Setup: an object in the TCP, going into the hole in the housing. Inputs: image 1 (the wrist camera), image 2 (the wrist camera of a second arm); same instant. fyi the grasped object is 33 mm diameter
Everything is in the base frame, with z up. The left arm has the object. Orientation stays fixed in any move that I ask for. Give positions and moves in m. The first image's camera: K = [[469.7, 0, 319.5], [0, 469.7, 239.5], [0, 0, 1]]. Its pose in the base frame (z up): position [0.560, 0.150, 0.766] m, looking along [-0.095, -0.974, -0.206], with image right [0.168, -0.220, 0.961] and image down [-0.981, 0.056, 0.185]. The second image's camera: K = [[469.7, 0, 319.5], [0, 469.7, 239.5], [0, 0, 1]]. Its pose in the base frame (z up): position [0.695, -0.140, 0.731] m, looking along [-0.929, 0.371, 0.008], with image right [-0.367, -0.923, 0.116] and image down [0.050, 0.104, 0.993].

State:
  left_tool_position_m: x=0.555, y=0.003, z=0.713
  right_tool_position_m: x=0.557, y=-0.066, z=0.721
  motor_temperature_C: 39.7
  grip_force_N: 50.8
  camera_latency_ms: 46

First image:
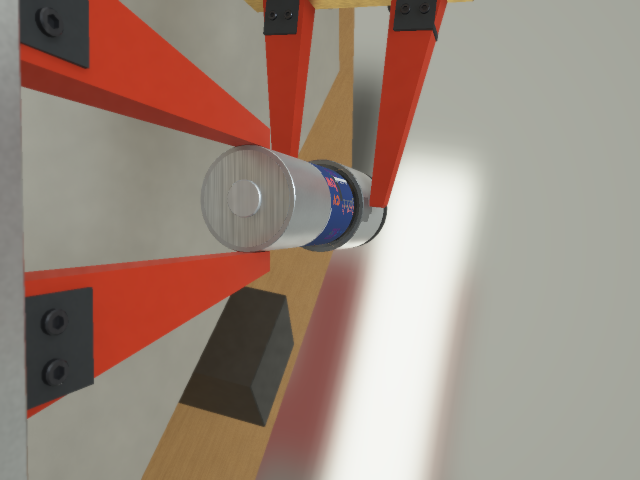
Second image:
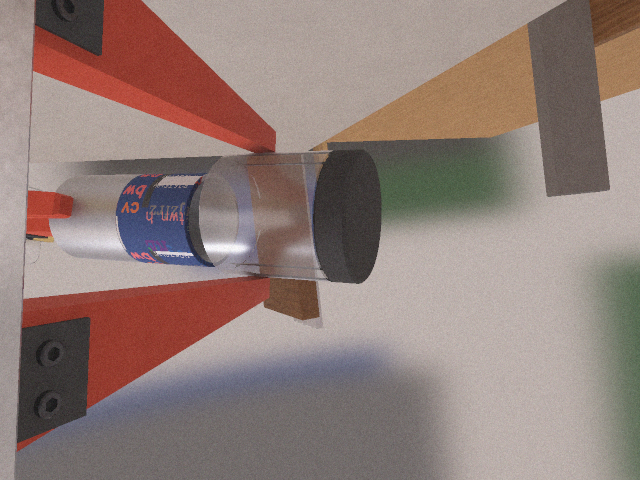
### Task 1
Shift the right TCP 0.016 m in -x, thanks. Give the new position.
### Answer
x=0.541, y=-0.066, z=0.721
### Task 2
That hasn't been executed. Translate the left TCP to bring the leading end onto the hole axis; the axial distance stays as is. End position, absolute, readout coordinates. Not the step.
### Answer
x=0.555, y=0.003, z=0.711
